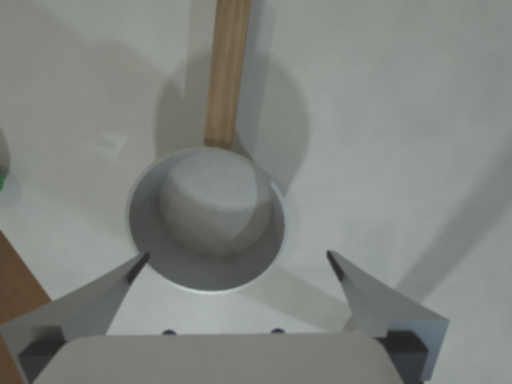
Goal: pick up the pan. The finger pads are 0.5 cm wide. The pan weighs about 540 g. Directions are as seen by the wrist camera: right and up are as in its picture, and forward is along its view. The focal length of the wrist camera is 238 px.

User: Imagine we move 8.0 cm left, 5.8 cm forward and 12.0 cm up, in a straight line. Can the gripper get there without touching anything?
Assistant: No

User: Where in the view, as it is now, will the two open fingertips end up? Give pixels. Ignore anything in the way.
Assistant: (85, 95) and (212, 94)

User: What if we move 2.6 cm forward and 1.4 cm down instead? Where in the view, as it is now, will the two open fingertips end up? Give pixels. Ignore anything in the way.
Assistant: (166, 264) and (315, 263)

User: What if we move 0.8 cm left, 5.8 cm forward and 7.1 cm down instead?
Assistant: (170, 320) and (296, 319)

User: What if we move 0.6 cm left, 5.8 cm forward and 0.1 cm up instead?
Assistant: (173, 235) and (299, 234)

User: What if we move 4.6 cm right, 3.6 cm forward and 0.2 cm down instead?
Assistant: (231, 245) and (372, 244)
